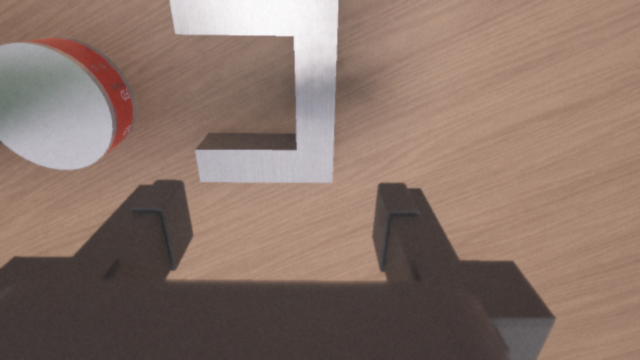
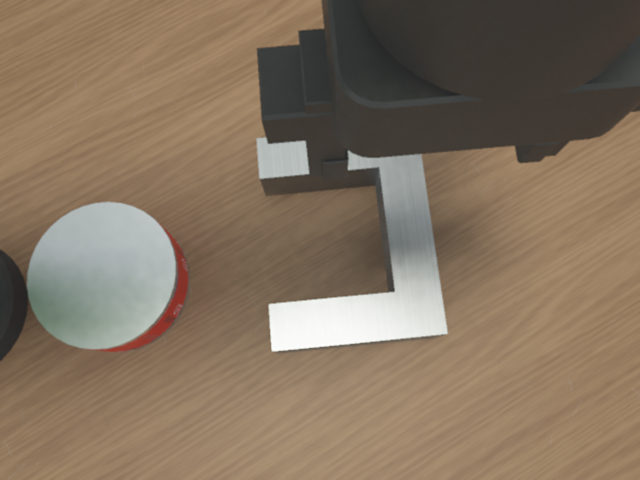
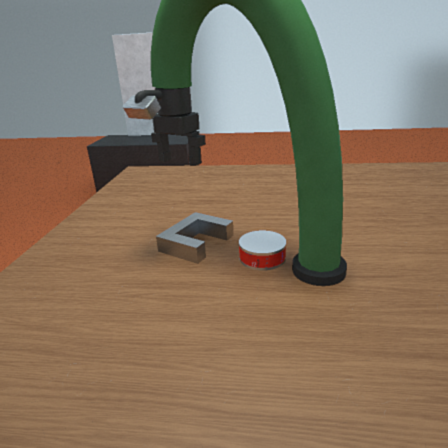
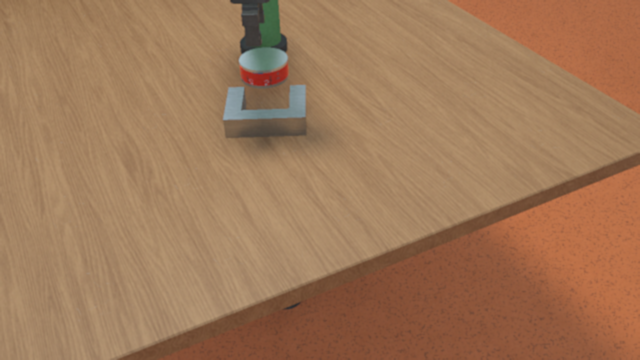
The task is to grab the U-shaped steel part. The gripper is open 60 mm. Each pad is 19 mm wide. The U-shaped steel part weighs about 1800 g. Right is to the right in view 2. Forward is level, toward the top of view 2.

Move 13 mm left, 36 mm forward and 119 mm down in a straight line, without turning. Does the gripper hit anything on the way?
No
